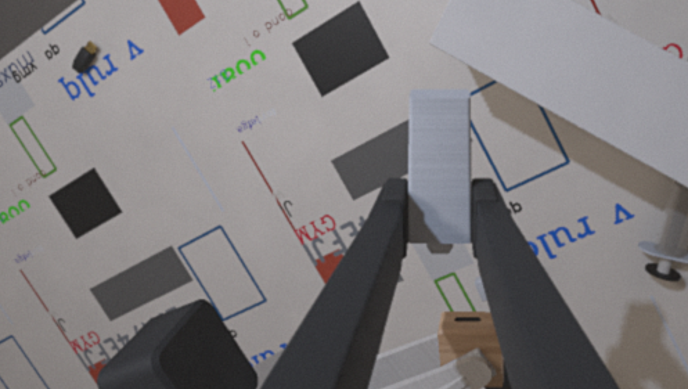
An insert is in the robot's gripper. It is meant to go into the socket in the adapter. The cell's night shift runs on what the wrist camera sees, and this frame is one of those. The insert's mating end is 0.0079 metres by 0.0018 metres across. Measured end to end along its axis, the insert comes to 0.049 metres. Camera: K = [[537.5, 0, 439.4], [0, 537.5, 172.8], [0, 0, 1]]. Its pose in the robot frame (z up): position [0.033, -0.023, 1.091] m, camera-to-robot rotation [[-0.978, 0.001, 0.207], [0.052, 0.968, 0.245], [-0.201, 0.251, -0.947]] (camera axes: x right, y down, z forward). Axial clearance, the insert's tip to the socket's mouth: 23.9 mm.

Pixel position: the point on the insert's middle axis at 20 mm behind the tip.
(439, 191)
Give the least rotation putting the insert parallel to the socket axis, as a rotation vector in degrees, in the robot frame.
[-1, 1, 4]
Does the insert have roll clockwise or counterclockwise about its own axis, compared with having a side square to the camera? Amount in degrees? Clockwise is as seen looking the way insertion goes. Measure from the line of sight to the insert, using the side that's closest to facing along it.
0°
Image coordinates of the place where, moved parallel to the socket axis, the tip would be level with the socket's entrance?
(445, 318)
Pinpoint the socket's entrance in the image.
(467, 319)
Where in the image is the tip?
(439, 252)
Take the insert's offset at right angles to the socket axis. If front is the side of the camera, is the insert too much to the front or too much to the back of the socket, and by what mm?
Too much to the back, 1.4 mm.
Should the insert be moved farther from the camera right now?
No
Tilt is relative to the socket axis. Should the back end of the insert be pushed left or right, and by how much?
Left, 5°
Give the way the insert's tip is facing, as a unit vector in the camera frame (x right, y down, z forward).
[0.00, 0.93, 0.36]
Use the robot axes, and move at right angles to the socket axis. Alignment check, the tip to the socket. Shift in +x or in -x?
-x
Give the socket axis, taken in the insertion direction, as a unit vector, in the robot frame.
[0.00, 0.99, -0.13]
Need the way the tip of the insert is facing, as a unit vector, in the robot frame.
[0.08, 0.99, -0.11]
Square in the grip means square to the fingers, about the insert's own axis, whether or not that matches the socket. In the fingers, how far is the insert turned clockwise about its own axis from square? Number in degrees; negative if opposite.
0
